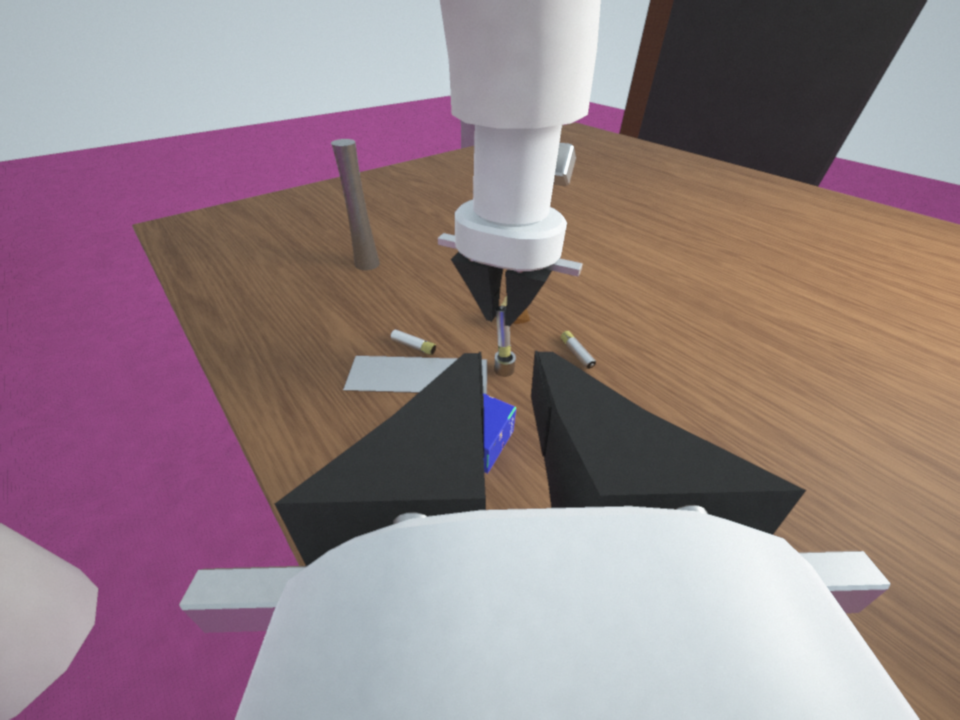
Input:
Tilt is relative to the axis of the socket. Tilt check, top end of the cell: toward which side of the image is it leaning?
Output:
Left
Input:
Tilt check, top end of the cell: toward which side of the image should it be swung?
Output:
Right
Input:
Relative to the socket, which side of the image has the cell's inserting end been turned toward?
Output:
Right
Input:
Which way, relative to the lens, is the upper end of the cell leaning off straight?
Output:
Away from the lens
